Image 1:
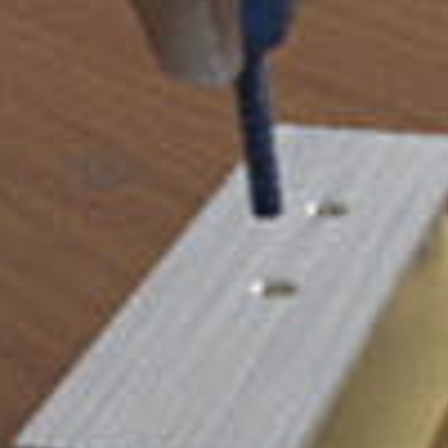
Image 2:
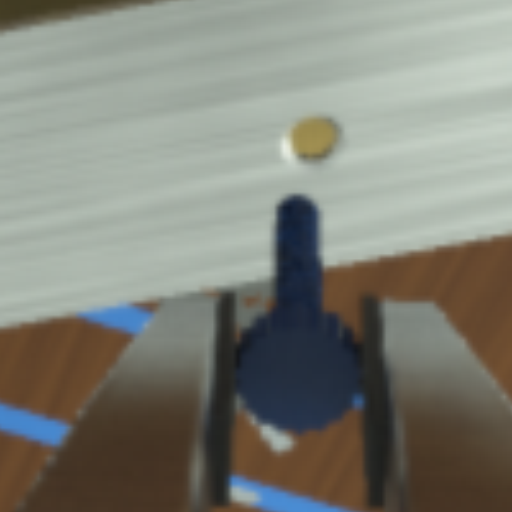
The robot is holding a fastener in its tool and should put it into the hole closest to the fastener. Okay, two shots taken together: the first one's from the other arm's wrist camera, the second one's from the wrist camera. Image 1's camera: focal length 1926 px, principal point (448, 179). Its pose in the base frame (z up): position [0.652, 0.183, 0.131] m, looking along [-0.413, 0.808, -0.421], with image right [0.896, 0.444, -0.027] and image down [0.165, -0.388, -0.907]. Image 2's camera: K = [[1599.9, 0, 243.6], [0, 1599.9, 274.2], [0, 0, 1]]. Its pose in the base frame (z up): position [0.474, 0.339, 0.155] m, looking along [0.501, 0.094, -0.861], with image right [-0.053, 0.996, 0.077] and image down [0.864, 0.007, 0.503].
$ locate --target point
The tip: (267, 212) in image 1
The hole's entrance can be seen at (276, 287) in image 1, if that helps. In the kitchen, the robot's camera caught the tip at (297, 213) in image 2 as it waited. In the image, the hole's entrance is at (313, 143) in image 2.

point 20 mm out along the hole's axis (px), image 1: (265, 137)
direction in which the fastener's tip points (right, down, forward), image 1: [0.07, 0.86, 0.51]
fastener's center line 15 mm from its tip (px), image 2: (297, 301)
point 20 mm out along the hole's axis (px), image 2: (341, 247)
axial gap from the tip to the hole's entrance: 12 mm
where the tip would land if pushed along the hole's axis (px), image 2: (284, 155)
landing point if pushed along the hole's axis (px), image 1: (274, 298)

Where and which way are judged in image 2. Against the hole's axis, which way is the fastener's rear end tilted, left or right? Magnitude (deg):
left, 6°

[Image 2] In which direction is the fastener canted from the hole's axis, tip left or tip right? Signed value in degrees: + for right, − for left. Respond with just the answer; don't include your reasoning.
+6
